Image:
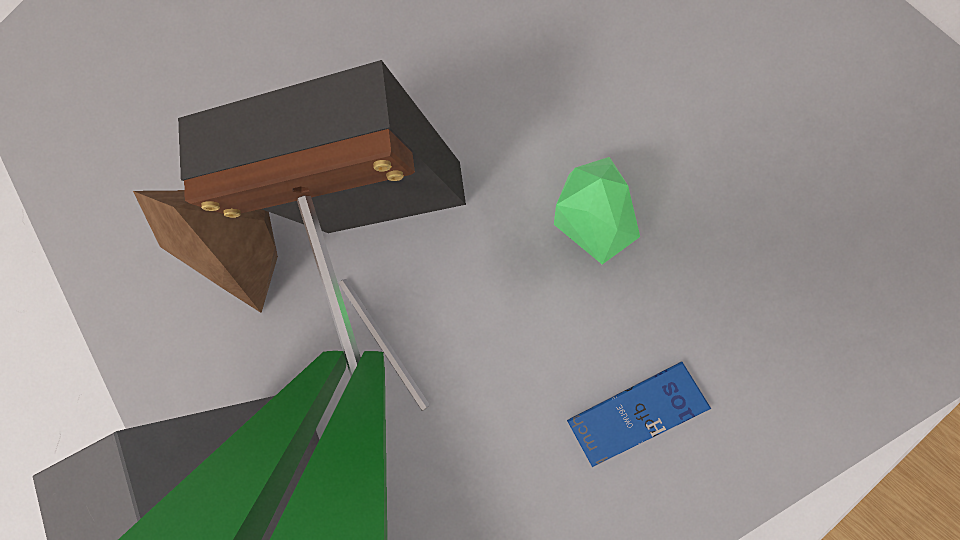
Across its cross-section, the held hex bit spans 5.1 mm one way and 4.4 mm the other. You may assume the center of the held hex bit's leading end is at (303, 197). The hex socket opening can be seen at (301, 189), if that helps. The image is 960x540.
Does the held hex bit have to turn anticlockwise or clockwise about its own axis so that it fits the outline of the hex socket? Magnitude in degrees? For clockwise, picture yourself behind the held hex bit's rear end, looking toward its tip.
Can't tell exactly from this view: somewhere between 8° clockwise and 23° anticlockwise. A closer look or another angle would help.
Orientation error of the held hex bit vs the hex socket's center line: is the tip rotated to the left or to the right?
Left
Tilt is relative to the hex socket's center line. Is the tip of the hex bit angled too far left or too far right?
Too far left
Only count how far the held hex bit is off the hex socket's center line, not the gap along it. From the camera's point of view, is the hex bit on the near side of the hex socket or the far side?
The far side.
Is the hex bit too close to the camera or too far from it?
Too far
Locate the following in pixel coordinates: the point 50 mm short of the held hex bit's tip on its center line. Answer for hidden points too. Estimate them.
(345, 334)
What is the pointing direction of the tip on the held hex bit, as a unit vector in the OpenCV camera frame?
[-0.32, -0.94, 0.10]
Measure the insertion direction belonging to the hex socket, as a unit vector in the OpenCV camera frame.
[-0.14, -0.98, 0.15]
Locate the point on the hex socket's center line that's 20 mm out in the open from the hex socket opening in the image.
(305, 246)
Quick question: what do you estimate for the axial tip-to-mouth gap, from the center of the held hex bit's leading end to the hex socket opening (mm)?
2.1 mm
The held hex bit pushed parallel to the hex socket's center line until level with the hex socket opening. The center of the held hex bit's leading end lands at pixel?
(303, 192)
